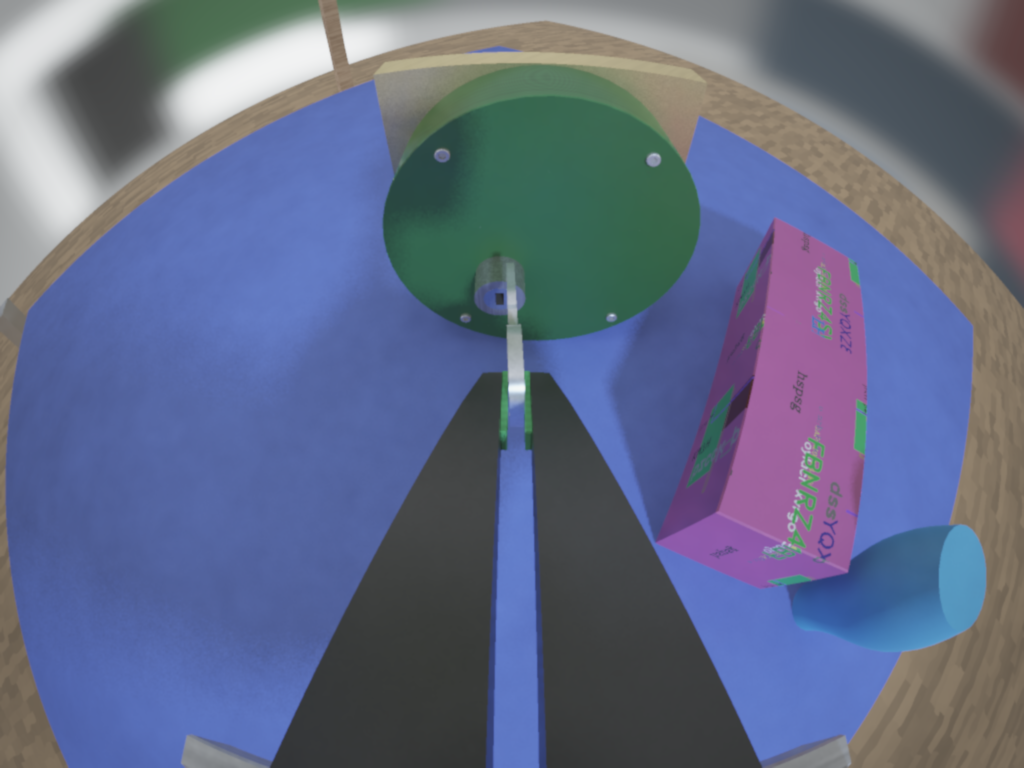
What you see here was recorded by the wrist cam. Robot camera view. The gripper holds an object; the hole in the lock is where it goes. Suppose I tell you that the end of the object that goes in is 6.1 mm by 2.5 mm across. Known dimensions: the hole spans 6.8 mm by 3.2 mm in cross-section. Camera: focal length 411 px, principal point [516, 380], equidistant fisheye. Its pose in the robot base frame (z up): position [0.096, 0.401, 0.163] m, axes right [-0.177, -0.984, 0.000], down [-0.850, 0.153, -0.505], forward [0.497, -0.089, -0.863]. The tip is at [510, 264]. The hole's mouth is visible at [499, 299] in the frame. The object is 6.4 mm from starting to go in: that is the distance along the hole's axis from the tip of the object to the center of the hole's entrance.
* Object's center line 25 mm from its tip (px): [512, 323]
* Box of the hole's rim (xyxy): [495, 293, 504, 305]
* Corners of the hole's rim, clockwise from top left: [495, 293], [503, 293], [504, 304], [495, 305]
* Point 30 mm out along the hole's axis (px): [498, 366]
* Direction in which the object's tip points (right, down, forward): [-0.04, -0.85, 0.53]
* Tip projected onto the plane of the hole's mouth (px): [510, 251]
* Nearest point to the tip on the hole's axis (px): [499, 312]

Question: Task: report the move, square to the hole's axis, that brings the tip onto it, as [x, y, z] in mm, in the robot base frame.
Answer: [0.7, 4.1, -23.9]

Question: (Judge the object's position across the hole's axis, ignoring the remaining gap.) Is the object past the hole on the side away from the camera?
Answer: No

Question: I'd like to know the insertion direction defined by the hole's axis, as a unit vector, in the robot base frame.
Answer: [0.99, -0.16, 0.00]

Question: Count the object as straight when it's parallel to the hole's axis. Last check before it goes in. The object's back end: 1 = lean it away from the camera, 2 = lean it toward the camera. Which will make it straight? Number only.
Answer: 1

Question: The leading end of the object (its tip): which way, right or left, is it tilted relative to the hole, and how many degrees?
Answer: Left, 2°

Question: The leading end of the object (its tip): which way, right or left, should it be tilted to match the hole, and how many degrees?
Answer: Right, 2°

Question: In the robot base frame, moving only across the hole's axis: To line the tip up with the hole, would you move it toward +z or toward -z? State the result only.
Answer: -z

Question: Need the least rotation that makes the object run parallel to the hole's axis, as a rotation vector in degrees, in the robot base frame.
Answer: [0, -2, -2]
